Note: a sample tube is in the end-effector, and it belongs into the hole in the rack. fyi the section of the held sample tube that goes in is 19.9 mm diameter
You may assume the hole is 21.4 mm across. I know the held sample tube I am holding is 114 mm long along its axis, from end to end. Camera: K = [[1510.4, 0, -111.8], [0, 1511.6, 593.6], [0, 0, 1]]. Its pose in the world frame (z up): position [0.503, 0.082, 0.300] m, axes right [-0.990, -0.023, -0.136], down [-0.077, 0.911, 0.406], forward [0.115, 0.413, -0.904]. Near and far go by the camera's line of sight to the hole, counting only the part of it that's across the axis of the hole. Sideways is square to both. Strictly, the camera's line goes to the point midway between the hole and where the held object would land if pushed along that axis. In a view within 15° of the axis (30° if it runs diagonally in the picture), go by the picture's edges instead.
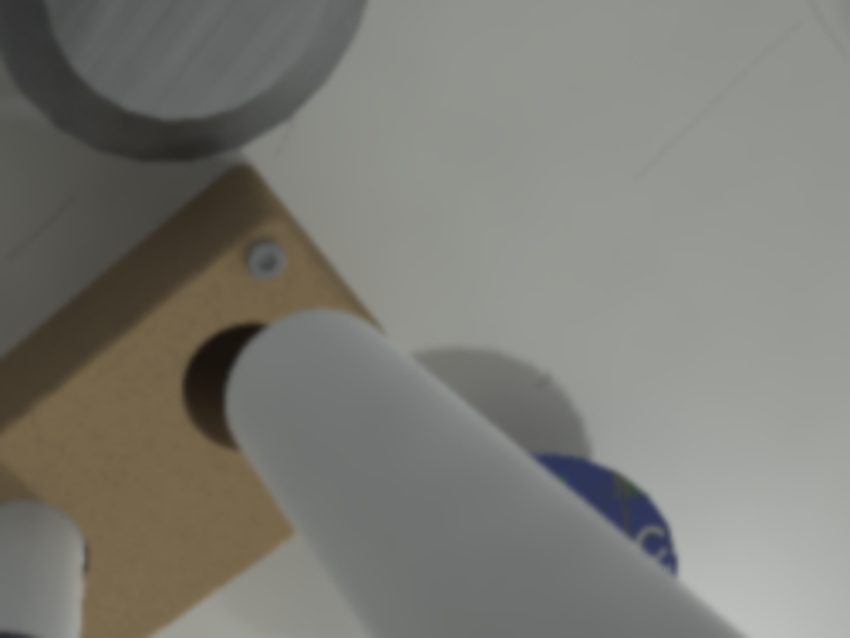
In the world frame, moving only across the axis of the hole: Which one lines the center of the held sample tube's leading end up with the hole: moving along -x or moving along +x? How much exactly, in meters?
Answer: -x, 0.0008 m
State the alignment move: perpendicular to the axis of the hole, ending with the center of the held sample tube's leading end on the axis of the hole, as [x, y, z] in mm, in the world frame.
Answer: [-0.8, 19.7, 0.0]
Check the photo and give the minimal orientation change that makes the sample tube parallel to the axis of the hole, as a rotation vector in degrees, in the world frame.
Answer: [-1, 7, 0]
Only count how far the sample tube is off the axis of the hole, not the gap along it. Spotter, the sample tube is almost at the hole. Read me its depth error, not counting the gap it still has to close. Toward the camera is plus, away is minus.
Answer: +18.3 mm
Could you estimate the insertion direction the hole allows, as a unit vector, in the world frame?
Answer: [0.00, 0.00, -1.00]
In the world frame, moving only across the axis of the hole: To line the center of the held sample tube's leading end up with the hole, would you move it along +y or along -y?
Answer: +y
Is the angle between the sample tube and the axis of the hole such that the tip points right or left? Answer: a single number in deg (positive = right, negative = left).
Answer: -7
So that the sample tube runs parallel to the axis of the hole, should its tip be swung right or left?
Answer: right
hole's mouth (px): (248, 387)
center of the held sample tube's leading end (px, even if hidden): (310, 392)
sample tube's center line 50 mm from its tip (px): (456, 556)
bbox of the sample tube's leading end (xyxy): [232, 316, 389, 466]
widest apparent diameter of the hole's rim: 137 px
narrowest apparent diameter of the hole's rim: 126 px
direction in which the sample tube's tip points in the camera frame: [0.01, -0.40, 0.92]
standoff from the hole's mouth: 0.0696 m
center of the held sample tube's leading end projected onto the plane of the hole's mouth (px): (259, 265)
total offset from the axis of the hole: 0.0197 m
